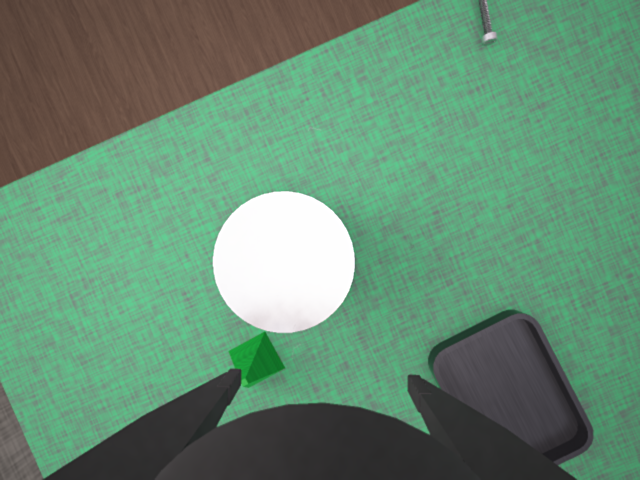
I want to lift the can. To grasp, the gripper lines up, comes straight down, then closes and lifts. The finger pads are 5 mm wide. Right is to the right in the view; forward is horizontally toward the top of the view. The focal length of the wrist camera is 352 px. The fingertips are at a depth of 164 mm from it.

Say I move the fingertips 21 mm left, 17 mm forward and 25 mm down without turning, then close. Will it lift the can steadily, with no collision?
No

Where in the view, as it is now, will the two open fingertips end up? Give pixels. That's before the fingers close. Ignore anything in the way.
[213, 327] and [357, 331]

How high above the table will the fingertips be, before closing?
107 mm

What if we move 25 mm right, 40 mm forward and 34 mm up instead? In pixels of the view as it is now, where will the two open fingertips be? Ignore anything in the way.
[285, 308] and [498, 314]

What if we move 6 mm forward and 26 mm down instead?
[253, 346] and [396, 351]

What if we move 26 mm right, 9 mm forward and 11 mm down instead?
[299, 350] and [455, 355]

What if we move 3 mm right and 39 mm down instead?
[264, 349] and [397, 353]

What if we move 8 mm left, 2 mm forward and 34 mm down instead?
[241, 349] and [378, 353]

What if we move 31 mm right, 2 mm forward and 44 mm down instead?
[311, 343] and [442, 348]

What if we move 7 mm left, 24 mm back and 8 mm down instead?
[231, 418] and [387, 424]
